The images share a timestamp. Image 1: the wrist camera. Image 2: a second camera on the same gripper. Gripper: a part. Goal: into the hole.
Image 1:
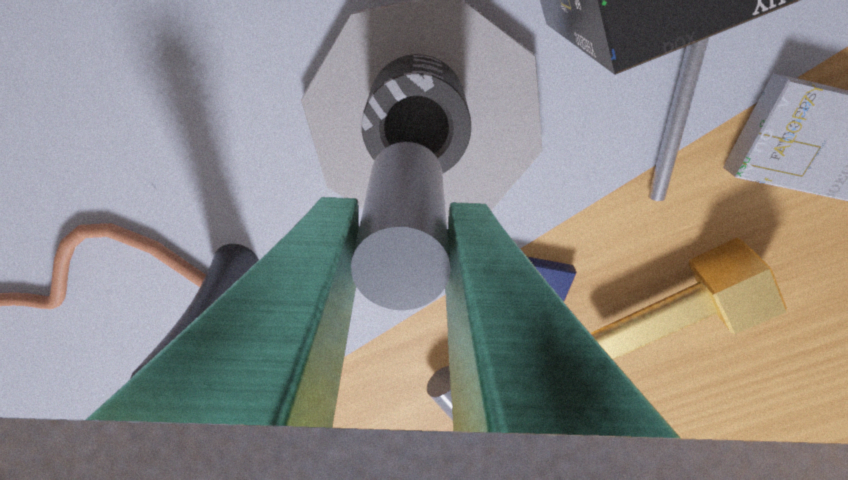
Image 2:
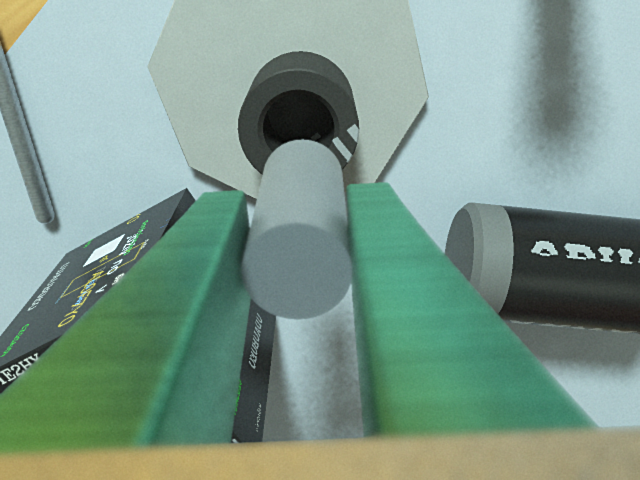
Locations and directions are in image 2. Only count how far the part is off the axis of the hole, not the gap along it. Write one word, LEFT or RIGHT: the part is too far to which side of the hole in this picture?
RIGHT

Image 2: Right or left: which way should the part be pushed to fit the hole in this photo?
It should be pushed to the left.

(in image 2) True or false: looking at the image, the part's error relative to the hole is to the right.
True
